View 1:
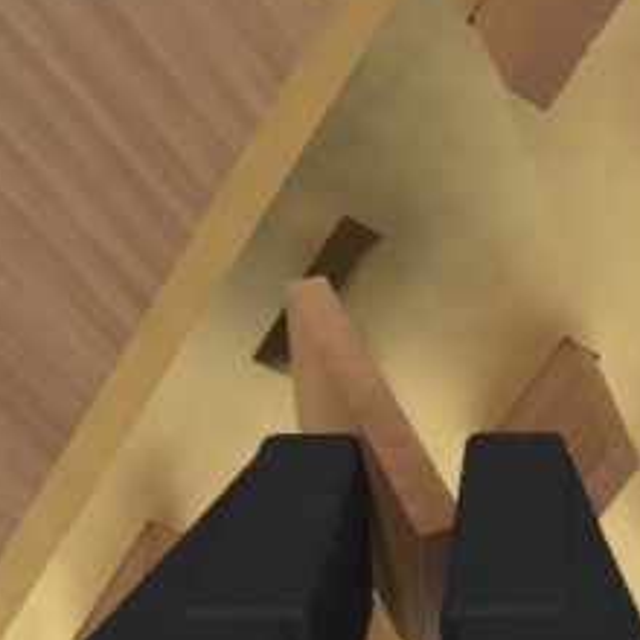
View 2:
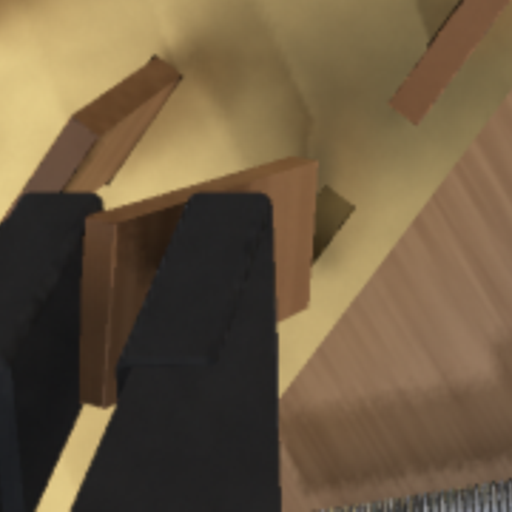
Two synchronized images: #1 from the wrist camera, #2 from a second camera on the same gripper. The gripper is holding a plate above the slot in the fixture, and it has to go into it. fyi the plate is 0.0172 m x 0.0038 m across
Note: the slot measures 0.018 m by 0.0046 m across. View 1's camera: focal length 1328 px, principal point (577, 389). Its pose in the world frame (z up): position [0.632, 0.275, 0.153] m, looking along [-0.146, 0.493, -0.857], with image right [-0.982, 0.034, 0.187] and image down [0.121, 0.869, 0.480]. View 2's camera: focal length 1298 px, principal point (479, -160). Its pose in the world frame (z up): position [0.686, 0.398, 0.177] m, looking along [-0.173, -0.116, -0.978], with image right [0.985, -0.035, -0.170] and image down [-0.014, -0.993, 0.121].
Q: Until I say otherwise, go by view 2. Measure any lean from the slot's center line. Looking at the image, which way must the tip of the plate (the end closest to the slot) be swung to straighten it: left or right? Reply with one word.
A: left
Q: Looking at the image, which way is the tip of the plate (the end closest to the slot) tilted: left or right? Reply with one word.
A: right
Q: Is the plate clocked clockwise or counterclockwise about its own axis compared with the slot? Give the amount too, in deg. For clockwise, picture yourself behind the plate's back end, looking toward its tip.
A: 35° counterclockwise
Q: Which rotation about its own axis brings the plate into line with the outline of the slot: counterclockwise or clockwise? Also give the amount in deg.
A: 35° clockwise
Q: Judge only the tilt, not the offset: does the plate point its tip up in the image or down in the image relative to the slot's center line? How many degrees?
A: 10° down
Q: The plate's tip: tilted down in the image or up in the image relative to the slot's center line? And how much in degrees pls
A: 10° down
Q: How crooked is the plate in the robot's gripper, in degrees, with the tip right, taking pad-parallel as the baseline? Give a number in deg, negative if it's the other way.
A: 25
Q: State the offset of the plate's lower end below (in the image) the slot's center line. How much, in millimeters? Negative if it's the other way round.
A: -4.0
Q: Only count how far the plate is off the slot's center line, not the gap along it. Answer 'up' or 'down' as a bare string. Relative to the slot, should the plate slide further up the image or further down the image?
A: down
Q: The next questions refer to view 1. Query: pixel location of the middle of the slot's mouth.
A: (317, 298)
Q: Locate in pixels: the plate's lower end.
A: (309, 351)
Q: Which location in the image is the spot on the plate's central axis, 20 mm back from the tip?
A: (377, 480)
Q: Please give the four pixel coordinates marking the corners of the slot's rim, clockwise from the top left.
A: (343, 213), (385, 236), (291, 379), (250, 359)
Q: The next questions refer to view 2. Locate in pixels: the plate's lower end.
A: (300, 231)
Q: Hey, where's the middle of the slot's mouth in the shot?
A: (300, 250)
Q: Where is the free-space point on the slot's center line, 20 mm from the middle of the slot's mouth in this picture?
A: (243, 331)
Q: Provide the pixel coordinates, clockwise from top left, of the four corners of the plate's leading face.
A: (291, 155), (319, 160), (309, 307), (282, 301)
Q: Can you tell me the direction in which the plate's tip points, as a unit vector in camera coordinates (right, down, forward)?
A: [0.42, 0.06, 0.91]
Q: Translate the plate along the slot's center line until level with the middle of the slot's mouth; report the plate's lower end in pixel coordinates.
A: (309, 219)
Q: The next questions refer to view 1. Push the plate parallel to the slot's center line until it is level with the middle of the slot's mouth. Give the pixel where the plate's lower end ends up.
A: (309, 336)
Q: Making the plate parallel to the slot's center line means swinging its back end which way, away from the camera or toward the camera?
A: Toward
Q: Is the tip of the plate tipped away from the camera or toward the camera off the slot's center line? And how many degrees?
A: 9° toward
